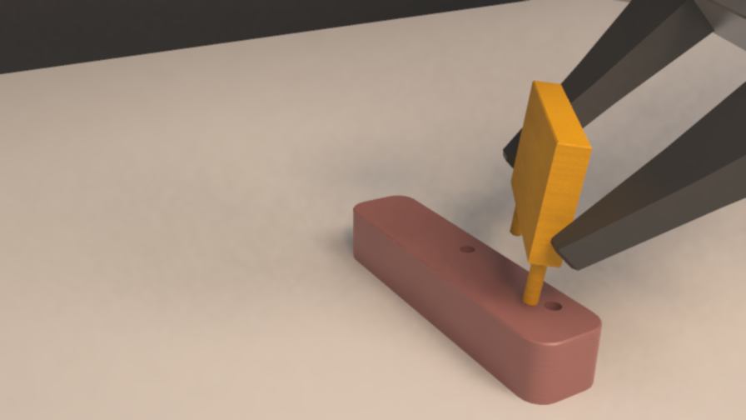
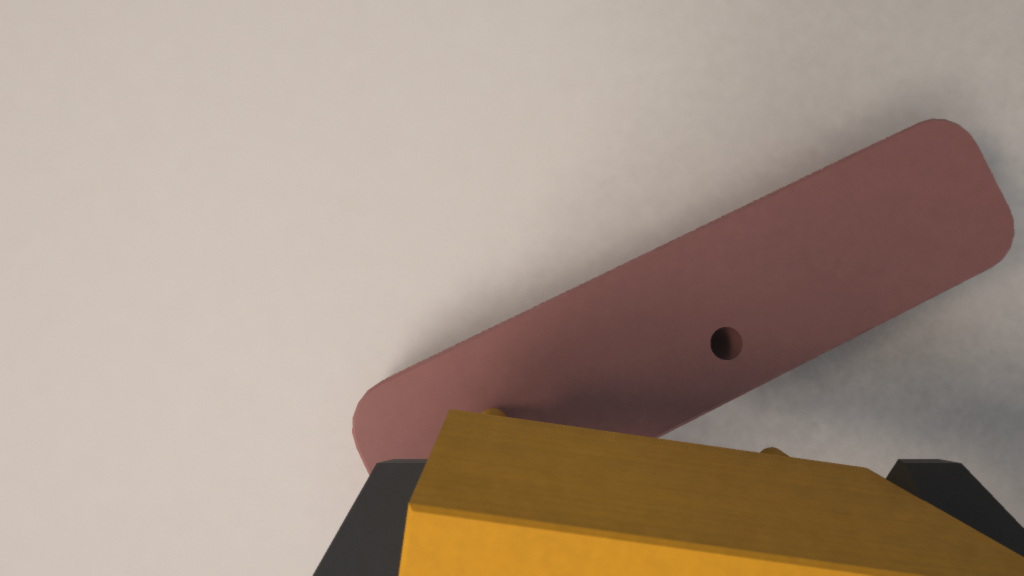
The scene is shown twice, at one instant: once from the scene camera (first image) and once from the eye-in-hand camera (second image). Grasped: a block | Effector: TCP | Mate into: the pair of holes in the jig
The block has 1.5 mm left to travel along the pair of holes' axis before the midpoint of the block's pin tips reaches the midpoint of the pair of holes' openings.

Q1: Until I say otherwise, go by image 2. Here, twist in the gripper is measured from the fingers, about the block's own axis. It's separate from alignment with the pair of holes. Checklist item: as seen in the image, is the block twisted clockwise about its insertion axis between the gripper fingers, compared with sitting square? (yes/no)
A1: Yes
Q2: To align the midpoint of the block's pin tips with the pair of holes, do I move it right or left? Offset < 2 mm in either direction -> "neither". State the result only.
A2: Left
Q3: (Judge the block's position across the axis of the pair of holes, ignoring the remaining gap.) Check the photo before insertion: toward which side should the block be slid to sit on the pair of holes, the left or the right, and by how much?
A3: The left, 3.2 mm
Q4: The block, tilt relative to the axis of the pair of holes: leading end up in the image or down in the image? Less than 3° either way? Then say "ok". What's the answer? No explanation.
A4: Up
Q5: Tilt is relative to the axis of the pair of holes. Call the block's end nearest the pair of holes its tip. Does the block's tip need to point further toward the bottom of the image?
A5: Yes
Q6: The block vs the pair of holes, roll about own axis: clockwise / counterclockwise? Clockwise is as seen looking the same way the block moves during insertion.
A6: Clockwise
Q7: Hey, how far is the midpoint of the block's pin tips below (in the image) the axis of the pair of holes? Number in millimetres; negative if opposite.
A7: +5.2
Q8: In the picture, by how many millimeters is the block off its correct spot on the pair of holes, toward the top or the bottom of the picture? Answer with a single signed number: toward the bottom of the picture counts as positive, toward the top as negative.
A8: +5.2 mm
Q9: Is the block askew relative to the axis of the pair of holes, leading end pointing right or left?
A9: Right
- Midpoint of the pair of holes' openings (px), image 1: (507, 275)
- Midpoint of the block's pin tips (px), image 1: (522, 265)
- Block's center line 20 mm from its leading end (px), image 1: (536, 206)
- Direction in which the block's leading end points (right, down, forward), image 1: [-0.11, 0.88, 0.46]
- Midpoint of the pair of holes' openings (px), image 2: (606, 403)
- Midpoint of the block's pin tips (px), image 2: (631, 441)
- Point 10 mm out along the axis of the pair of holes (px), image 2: (622, 410)
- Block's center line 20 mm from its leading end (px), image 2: (661, 485)
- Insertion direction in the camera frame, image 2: [-0.07, 0.07, 0.99]
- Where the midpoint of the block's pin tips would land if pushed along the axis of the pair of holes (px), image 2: (628, 439)
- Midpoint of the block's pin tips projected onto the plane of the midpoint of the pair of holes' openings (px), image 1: (521, 270)
